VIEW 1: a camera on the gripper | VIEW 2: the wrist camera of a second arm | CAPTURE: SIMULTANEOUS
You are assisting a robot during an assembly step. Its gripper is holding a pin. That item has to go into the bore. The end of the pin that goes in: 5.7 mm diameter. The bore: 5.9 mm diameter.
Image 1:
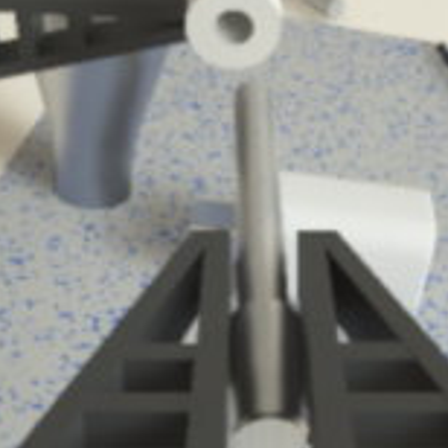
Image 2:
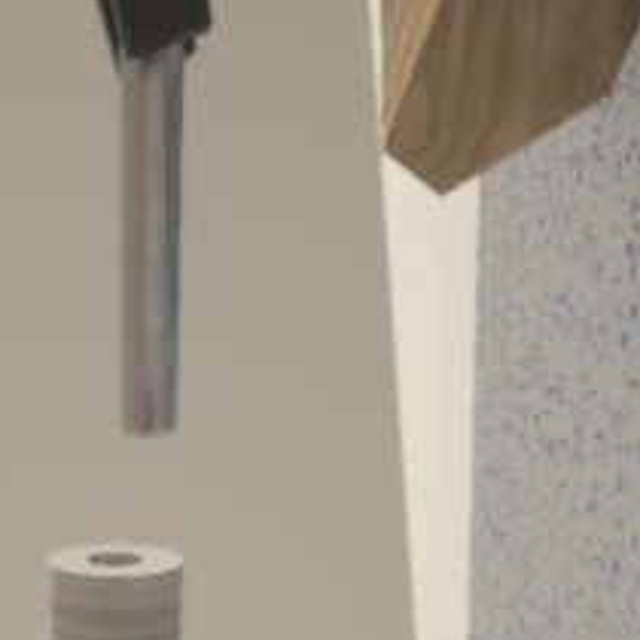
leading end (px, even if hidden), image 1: [253, 94]
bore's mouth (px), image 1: [233, 27]
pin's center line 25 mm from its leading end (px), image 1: [259, 211]
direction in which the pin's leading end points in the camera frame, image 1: [-0.01, -0.68, 0.73]
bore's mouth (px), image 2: [115, 559]
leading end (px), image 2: [148, 434]
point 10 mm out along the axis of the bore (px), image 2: [115, 458]
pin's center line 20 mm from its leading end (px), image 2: [150, 210]
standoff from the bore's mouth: 11.9 mm
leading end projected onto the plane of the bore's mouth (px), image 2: [146, 552]
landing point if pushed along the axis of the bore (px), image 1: [253, 48]
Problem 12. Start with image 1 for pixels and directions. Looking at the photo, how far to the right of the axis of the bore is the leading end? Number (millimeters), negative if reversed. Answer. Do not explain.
2.8
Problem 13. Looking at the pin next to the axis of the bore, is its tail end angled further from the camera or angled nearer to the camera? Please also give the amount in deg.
0°
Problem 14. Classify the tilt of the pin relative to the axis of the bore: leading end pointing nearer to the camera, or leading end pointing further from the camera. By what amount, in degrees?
0°
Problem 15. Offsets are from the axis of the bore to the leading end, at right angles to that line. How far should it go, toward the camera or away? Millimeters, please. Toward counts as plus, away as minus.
+3.4 mm
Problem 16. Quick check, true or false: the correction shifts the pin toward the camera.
True
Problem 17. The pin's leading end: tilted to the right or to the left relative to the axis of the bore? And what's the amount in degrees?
1° left
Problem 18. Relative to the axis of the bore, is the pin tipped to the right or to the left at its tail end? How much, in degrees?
1° right
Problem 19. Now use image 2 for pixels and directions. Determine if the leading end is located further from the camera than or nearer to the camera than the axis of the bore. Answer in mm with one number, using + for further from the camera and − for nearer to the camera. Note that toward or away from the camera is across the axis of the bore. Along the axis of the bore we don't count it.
3.0
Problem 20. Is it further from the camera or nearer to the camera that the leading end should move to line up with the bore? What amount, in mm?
3.0 mm nearer
